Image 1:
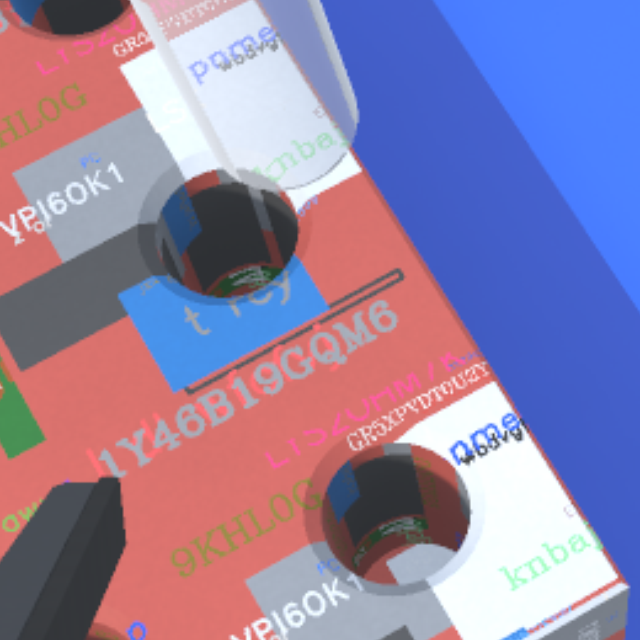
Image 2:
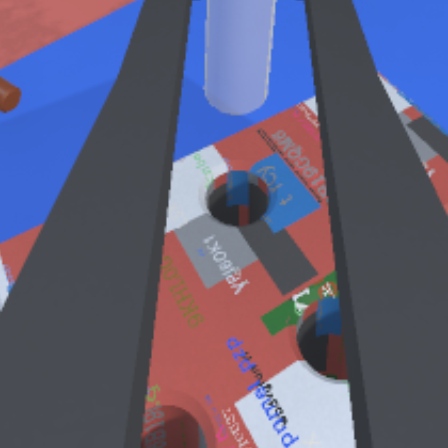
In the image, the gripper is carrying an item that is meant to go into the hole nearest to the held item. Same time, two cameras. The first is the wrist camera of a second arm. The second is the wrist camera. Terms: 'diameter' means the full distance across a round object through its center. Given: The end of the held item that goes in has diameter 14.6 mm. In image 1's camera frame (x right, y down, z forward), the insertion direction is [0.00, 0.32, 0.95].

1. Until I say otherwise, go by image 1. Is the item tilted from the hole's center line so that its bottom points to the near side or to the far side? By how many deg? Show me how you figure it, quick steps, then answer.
Bottom at (284, 124)
20 mm back along its center line: (239, 24)
If it were straight, that would be at (253, 13)
The difference has a component of 6.1 px to the near side
At about 10.08 px/mm, that's 6.1 / 10.08 = 0.6 mm
Its back end leans asin(0.6 / 20) = 2° that way, so its bottom points to the far side
So: 2 degrees to the far side

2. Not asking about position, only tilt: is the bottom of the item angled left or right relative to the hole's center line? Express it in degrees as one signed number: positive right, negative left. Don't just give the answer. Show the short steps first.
Bottom at (284, 124)
20 mm back along its center line: (239, 24)
If it were straight, that would be at (253, 13)
The difference has a component of 17.4 px left
At about 11.58 px/mm, that's 17.4 / 11.58 = 1.5 mm
Its back end leans asin(1.5 / 20) = 4° that way, so its bottom points right
So: 4
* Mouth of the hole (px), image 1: (224, 225)
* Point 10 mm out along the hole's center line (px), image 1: (208, 182)
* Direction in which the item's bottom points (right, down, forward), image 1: [0.06, 0.27, 0.96]
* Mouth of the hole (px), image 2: (237, 192)
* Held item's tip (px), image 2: (235, 92)
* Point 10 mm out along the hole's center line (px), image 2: (237, 160)
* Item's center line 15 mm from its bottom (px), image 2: (238, 42)
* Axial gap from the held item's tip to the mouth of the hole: 21.3 mm
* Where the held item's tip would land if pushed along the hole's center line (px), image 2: (236, 160)
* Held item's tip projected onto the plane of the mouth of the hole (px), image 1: (310, 222)

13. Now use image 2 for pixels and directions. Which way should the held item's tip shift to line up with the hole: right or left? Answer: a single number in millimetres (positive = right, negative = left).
0.3
